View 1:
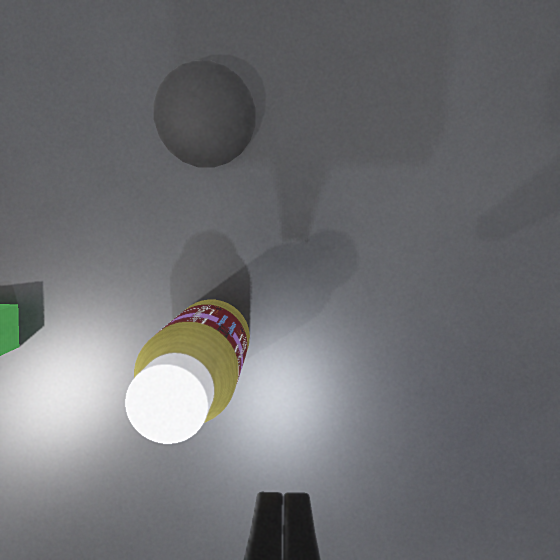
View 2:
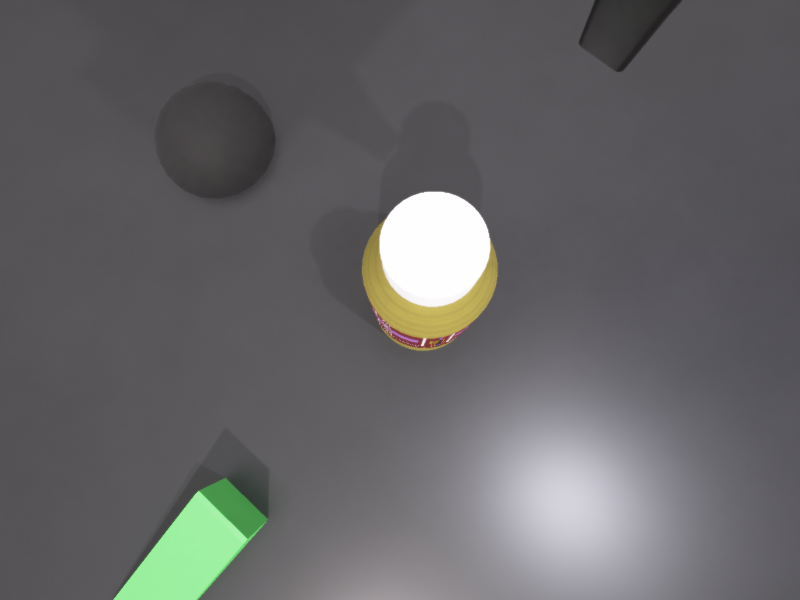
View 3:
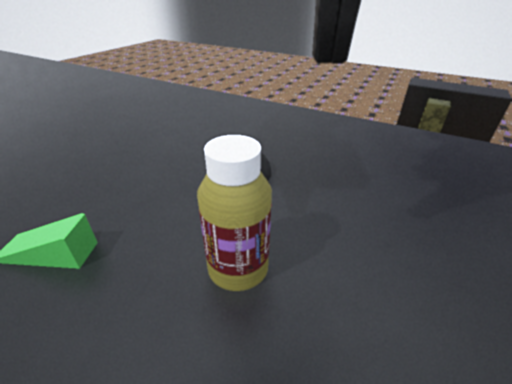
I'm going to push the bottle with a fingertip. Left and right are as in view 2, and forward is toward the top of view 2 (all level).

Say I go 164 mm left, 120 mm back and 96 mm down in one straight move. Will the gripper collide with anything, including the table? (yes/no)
no
